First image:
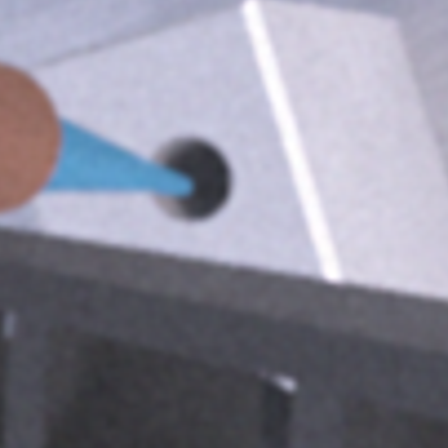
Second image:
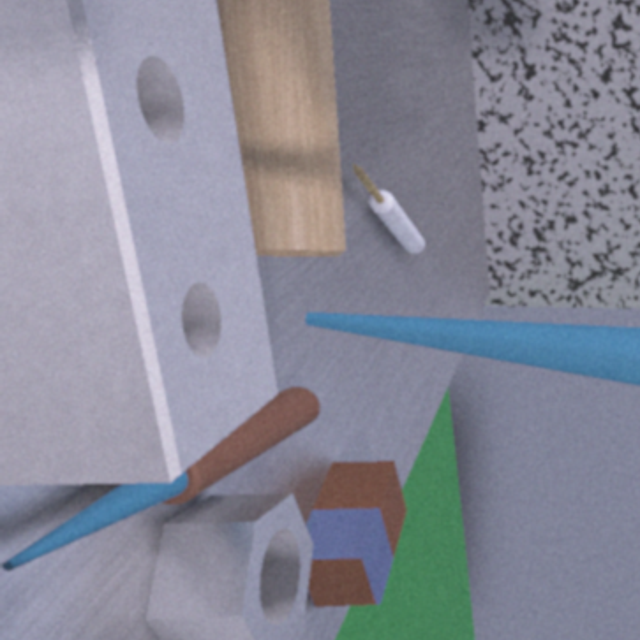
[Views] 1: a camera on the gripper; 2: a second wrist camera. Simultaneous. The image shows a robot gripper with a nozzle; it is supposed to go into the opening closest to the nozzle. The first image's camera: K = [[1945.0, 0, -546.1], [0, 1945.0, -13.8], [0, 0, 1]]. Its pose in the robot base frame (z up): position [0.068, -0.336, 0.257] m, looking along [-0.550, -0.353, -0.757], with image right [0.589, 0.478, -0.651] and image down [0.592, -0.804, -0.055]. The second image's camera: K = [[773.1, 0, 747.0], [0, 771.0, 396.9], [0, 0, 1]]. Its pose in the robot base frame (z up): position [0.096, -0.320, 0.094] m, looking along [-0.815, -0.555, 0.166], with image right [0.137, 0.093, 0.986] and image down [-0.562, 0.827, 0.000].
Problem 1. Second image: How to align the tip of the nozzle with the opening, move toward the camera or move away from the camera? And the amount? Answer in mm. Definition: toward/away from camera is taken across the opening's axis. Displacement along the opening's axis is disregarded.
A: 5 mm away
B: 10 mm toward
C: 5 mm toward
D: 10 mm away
A
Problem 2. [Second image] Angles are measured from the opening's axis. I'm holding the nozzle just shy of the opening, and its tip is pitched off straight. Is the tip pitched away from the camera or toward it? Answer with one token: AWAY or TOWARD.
AWAY
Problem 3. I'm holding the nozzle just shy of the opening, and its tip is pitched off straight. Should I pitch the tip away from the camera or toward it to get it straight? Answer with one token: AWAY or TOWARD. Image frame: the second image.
TOWARD
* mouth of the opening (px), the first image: x=188, y=179
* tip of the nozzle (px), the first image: x=182, y=186
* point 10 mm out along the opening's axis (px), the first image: x=154, y=180
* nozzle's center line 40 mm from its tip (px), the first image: x=26, y=148
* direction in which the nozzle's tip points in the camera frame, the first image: [0.63, 0.16, 0.76]
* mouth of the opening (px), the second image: x=202, y=320
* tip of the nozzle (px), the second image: x=308, y=318
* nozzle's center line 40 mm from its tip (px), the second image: x=627, y=355
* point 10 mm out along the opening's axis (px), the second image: x=286, y=321
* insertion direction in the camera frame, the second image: [-0.99, 0.00, -0.17]
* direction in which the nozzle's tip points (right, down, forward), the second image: [-0.98, -0.11, -0.15]
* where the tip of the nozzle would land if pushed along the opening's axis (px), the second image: x=183, y=316
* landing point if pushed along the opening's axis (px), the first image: x=230, y=183
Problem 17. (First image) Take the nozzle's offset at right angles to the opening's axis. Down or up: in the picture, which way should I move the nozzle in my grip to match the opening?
up
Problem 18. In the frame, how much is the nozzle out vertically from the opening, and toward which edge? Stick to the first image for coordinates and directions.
1 mm, toward the bottom edge
